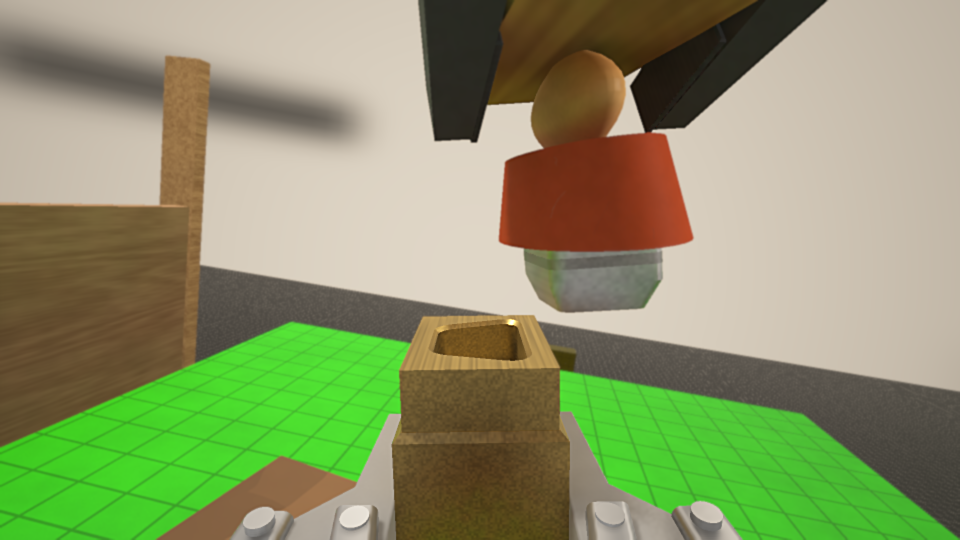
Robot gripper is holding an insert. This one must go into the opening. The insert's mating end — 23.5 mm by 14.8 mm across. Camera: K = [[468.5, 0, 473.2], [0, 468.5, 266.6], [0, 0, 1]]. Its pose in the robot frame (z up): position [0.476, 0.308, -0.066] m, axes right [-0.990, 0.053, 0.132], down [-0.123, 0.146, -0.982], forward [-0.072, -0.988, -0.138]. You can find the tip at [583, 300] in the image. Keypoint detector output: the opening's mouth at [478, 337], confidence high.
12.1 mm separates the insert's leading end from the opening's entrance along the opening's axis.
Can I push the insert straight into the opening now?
Not yet. Swing the insert's tail end 4° right, pivoting on its tip. Twist it 10° clockwise, as seen from its tail end. Shift the insert 0.0185 m left and 0.0188 m away from the camera. Then slide it straight in.

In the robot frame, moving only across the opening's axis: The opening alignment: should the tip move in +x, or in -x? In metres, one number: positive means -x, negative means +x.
-0.0151

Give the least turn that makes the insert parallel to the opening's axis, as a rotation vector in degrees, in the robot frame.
[-1, -4, 0]

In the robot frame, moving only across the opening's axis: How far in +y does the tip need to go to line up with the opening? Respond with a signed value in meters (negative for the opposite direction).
-0.0215

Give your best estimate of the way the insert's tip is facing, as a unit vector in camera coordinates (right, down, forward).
[0.09, 0.99, 0.14]

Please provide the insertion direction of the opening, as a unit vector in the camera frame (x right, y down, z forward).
[0.02, 0.99, 0.15]

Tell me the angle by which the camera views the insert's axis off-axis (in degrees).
77°

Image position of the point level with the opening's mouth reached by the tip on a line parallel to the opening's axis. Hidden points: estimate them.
[582, 373]

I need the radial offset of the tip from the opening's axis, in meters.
0.0264 m
